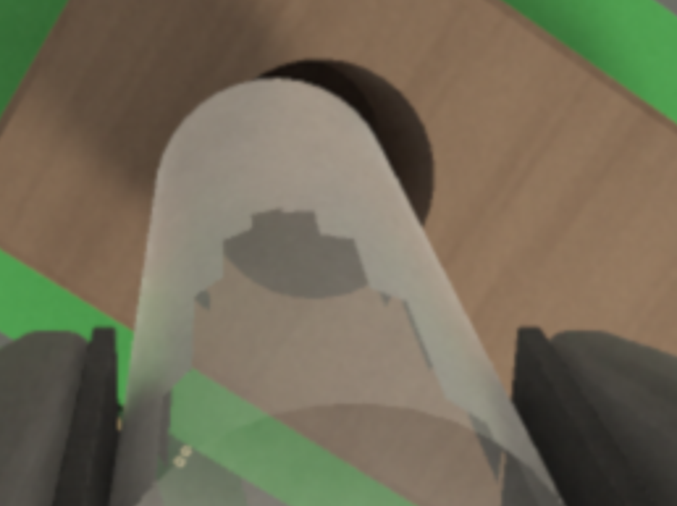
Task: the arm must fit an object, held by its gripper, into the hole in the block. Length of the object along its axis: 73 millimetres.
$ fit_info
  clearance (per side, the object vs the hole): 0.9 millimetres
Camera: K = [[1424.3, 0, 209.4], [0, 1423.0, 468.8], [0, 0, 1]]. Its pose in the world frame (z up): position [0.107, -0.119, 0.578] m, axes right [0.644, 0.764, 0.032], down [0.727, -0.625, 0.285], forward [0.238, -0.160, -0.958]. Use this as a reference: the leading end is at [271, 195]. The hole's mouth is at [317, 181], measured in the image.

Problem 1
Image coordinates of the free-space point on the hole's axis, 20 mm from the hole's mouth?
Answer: [343, 204]

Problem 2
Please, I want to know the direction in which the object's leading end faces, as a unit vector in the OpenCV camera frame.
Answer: [0.00, -0.42, 0.91]

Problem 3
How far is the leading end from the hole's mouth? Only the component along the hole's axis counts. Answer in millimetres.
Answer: Hard to tell from nearly end-on: probably 0 to 11 mm. A look from the side would help.

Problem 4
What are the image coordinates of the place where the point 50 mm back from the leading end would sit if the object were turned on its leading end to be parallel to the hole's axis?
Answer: [341, 290]

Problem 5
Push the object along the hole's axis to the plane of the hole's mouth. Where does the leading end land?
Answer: [265, 186]

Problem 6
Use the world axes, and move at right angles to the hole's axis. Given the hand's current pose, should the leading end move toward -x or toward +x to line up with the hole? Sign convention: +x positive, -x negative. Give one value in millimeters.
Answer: 2.7

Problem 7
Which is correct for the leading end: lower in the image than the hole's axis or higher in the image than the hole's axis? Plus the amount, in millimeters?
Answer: Lower, 0.5 mm

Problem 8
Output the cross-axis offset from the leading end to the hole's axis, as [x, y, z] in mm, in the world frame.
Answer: [2.7, 3.9, 0.0]

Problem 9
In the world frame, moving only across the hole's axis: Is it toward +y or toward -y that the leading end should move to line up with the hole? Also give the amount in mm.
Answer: +y, 3.9 mm

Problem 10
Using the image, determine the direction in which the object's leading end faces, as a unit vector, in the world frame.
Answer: [-0.09, 0.11, -0.99]

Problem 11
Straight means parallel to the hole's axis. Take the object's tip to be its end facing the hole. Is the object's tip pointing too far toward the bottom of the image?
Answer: No

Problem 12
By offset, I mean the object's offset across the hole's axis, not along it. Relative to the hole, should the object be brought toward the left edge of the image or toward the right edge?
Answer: It should be brought toward the right edge.

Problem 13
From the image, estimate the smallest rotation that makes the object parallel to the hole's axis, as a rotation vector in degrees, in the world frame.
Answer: [-7, -5, 0]
